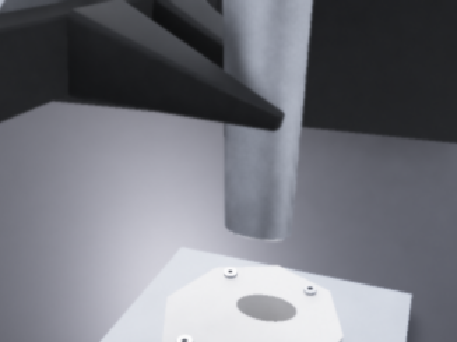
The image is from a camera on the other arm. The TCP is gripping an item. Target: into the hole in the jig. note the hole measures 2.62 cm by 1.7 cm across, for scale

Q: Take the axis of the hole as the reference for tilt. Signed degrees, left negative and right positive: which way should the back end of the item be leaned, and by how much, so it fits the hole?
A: -2°

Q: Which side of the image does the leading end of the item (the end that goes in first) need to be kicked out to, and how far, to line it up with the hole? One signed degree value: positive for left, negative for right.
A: -2°

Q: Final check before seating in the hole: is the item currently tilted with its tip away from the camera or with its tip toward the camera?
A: It is tilted with its tip 6° toward the camera.

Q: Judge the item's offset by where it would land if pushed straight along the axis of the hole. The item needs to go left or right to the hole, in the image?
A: Right
